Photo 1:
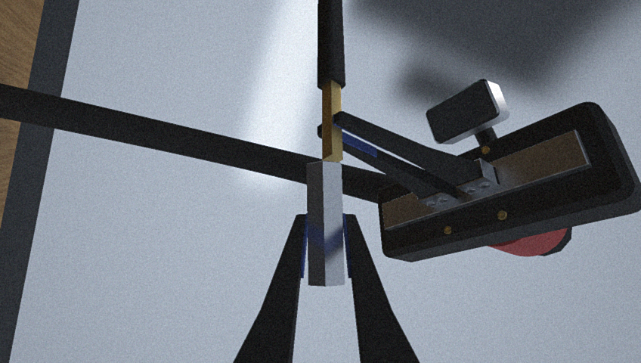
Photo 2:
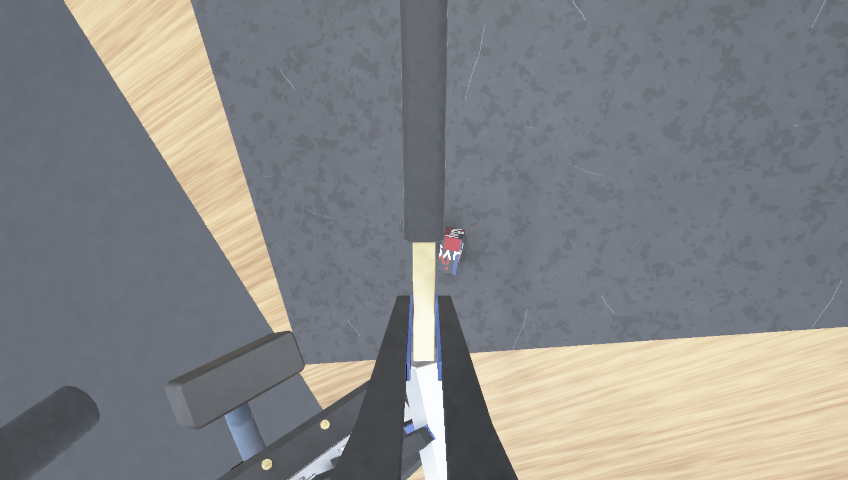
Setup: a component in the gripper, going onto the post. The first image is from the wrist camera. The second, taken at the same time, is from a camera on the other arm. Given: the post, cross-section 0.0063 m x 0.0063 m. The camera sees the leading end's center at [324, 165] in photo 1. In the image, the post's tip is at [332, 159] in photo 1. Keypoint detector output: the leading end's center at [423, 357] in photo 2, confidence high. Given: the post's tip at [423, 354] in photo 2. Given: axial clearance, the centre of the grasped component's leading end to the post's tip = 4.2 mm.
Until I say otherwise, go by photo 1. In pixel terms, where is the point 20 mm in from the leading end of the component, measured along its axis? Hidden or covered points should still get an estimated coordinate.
[325, 215]
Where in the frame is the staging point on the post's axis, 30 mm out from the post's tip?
[333, 229]
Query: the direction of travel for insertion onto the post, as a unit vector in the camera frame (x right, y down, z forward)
[0.00, -0.90, 0.44]
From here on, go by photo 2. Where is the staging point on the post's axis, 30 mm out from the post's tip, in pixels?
[423, 431]
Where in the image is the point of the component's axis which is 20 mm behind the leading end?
[435, 413]
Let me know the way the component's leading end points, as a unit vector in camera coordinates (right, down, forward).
[-0.20, -0.97, -0.16]
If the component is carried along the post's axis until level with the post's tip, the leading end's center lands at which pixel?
[423, 345]
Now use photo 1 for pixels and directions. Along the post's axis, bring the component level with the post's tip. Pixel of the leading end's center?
[324, 155]
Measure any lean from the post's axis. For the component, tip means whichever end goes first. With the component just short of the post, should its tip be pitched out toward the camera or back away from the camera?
Back away from the camera
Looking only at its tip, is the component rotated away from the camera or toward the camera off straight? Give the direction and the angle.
Toward the camera, 16°
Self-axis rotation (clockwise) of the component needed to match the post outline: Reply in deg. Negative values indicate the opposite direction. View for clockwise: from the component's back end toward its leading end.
+16
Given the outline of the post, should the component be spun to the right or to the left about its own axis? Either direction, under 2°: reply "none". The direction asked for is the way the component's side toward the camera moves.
right
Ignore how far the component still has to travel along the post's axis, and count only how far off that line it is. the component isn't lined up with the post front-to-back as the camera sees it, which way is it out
forward, toward the camera
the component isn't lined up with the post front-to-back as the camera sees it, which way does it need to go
back, away from the camera
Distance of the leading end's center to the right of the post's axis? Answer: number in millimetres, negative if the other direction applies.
-3
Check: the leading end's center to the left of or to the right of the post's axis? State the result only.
left
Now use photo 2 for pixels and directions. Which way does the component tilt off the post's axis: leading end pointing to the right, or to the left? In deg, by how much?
11° left
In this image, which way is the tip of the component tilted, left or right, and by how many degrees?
Left, 11 degrees
